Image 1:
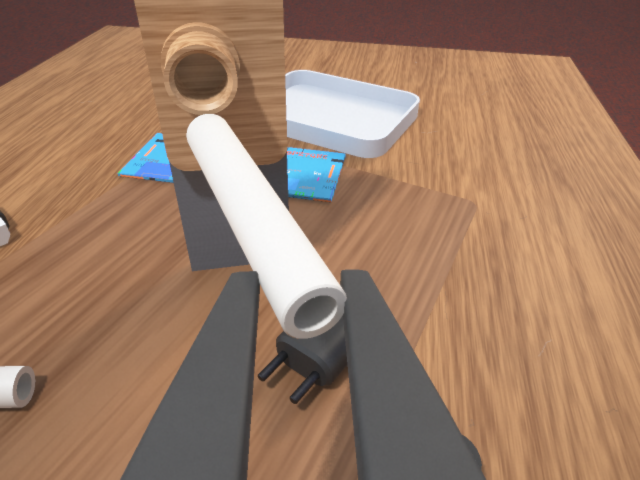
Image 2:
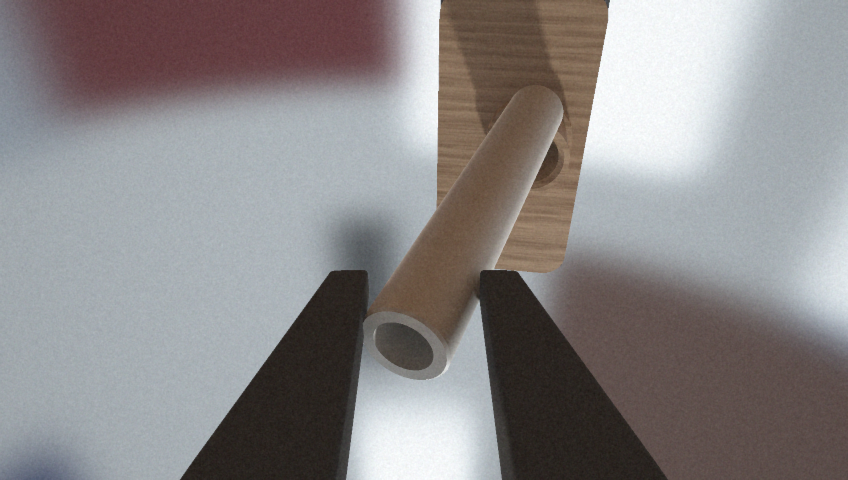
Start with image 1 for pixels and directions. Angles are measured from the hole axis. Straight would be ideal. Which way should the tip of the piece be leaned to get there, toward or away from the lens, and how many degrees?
Toward the lens, 3°
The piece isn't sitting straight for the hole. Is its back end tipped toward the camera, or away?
Toward
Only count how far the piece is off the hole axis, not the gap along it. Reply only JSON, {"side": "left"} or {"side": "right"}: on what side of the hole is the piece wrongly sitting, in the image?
{"side": "right"}
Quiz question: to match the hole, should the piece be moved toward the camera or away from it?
Toward it
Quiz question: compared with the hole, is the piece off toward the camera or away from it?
Away from it
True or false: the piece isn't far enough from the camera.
False
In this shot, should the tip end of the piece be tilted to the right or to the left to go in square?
It should be tilted to the right.
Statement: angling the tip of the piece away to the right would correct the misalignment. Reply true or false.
true
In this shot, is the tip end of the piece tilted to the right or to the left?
It's tilted to the left.
